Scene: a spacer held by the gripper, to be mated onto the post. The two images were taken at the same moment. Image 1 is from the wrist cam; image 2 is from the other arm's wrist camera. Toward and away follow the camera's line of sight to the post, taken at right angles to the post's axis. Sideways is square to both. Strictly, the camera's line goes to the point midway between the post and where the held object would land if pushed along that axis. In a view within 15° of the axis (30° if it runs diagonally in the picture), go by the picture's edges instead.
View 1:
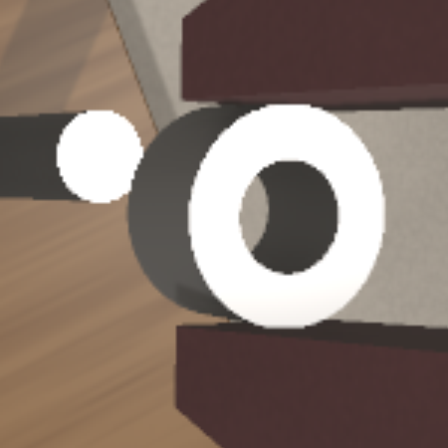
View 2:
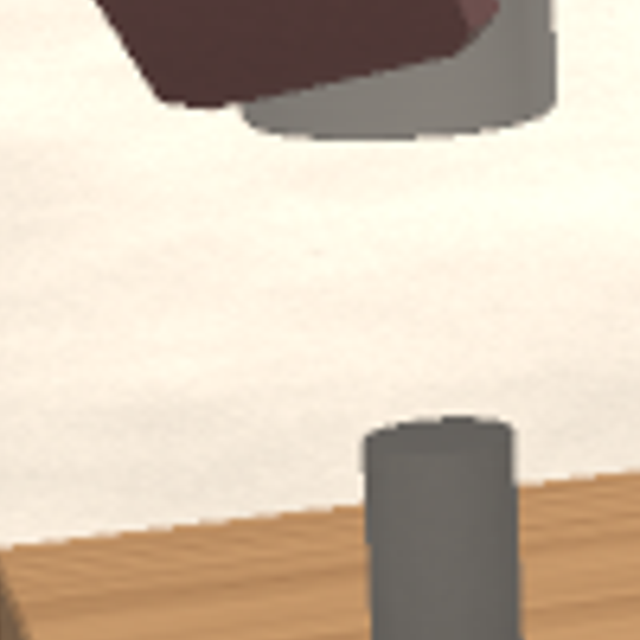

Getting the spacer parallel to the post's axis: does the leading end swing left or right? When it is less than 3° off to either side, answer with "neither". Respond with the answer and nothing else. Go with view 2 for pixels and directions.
neither
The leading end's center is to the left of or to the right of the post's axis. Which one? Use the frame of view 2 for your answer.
left
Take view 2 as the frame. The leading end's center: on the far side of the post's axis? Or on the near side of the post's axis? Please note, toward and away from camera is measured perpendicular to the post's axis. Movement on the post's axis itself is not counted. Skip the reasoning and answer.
far side
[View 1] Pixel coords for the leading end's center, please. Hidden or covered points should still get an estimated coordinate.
(221, 210)
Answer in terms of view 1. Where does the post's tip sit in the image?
(100, 156)
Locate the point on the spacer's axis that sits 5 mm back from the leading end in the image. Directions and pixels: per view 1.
(255, 213)
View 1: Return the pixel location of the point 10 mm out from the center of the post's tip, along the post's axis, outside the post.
(156, 155)
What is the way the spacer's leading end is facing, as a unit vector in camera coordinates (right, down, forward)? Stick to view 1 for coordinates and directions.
[-0.51, -0.04, 0.86]
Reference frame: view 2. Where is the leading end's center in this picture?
(401, 113)
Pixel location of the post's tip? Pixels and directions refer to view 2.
(438, 436)
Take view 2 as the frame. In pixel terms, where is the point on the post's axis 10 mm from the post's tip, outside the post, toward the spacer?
(430, 248)
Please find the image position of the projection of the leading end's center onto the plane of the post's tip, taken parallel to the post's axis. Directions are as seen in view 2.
(414, 415)
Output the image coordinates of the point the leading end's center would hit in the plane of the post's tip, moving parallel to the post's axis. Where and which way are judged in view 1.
(124, 206)
